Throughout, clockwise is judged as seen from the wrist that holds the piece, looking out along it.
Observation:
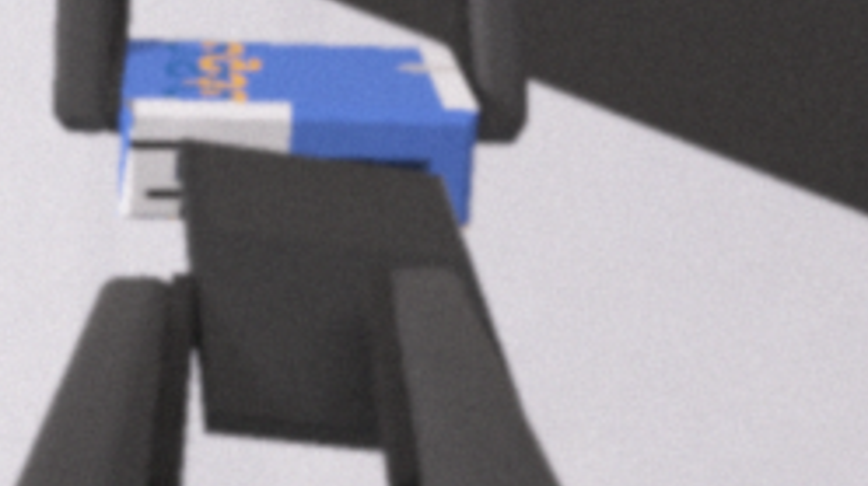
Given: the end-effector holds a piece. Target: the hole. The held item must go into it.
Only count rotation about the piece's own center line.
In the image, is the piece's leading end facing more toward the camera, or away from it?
Away
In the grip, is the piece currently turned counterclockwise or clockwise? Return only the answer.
Clockwise
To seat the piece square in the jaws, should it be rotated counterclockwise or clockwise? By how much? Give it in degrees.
16° counterclockwise
